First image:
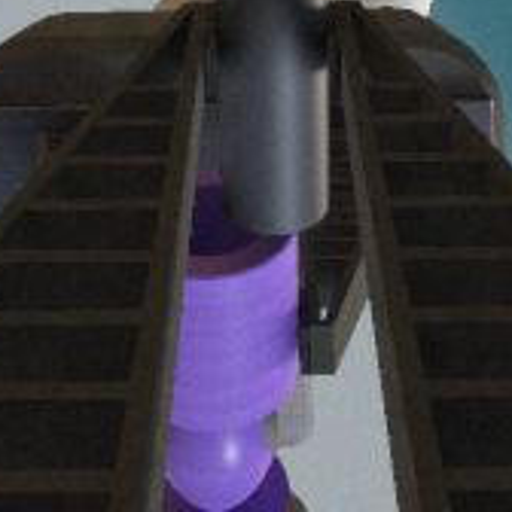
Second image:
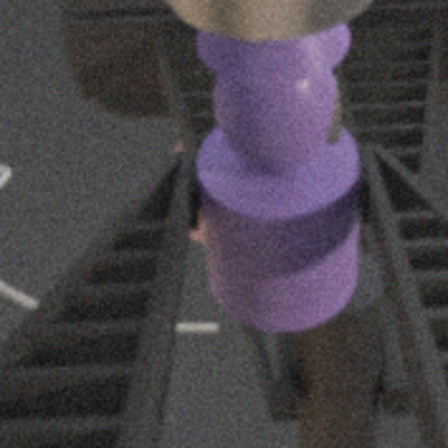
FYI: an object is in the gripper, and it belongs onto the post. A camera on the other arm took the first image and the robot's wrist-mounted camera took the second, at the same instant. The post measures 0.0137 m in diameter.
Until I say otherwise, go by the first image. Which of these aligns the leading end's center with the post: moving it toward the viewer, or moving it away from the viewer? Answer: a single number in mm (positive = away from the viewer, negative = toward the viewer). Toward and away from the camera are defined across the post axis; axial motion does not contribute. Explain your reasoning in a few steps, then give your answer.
Leading end at [209, 219], post at [274, 202]
Gap along the axis ≈ 2.4 mm
Pushed straight on, it lands at [208, 202]
Its miss has a component of 1.7 px away from the viewer
Scale that way ≈ 4.6 px/mm
Offset = 1.7 / 4.6 = 0.4 mm
So: -0.4
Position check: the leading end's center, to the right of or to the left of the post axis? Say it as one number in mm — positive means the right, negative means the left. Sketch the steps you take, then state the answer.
Leading end at [209, 219], post at [274, 202]
Gap along the axis ≈ 2.4 mm
Pushed straight on, it lands at [208, 202]
Its miss has a component of 66.0 px to the left
Scale that way ≈ 7.8 px/mm
Offset = 66.0 / 7.8 = 8.5 mm
So: -8.5
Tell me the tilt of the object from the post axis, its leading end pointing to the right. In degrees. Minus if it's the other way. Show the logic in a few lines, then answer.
Leading end at [209, 219]
30 mm back along its center line: [214, 410]
If it were straight, that would be at [215, 413]
The difference has a component of 0.2 px to the left
At about 7.39 px/mm, that's 0.2 / 7.39 = 0.0 mm
Its back end leans asin(0.0 / 30) = 0° that way
So: 0
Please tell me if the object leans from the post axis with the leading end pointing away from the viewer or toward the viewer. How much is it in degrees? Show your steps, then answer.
Leading end at [209, 219]
30 mm back along its center line: [214, 410]
If it were straight, that would be at [215, 413]
The difference has a component of 3.8 px away from the viewer
At about 5.6 px/mm, that's 3.8 / 5.6 = 0.7 mm
Its back end leans asin(0.7 / 30) = 1° that way, so its leading end points toward the viewer
So: 1° toward
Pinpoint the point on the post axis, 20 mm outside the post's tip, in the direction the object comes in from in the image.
[276, 335]
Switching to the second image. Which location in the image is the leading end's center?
[282, 270]
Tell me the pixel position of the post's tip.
[337, 278]
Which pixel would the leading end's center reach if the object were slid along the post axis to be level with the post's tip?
[282, 281]
